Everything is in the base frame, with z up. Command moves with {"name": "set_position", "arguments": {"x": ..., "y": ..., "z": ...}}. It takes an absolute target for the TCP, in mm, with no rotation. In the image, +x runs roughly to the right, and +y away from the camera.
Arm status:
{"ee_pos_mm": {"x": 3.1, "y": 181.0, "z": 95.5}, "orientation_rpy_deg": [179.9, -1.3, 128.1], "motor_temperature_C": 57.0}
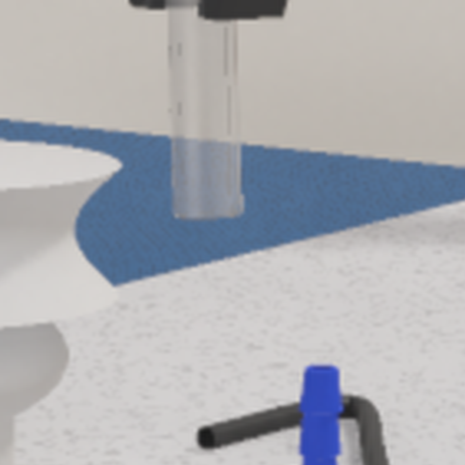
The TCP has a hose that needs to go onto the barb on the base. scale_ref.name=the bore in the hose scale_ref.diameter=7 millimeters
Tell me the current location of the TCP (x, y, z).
{"x": 3.1, "y": 181.0, "z": 95.5}

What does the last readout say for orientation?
[179.9, -1.3, 128.1]

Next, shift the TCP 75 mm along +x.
{"name": "set_position", "arguments": {"x": 78.1, "y": 181.0, "z": 95.5}}
